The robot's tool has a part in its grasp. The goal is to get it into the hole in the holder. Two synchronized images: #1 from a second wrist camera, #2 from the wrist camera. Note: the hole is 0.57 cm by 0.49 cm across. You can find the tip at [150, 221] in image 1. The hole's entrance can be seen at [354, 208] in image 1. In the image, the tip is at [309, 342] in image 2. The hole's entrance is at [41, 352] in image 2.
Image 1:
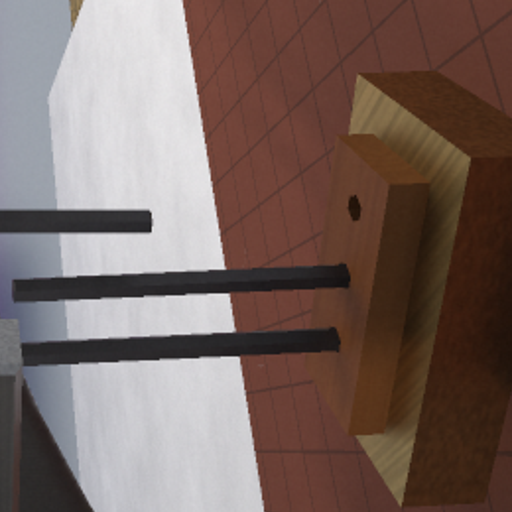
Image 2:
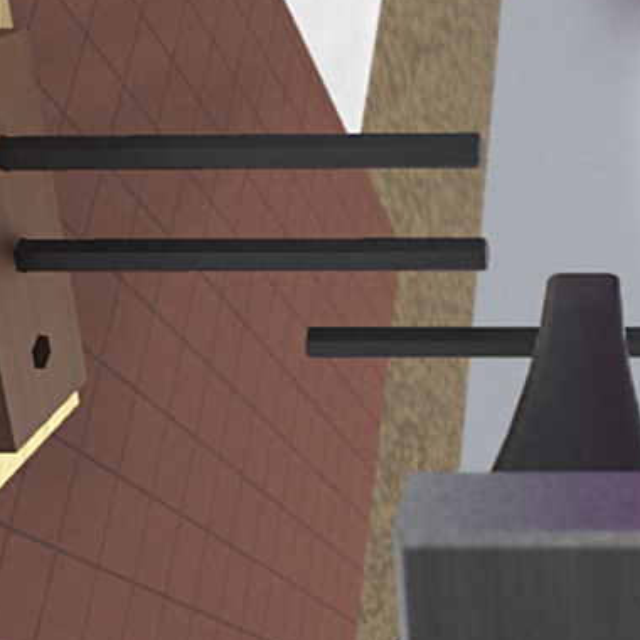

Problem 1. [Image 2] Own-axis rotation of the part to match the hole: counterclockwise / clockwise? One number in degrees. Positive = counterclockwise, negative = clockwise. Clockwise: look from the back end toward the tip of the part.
-2
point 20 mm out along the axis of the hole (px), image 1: [252, 212]
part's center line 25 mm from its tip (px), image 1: [20, 221]
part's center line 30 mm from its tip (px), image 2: [515, 342]
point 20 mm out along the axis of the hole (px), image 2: [175, 352]
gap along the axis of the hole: 39.8 mm
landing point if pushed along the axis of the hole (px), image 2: [42, 341]
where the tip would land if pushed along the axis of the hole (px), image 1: [352, 212]
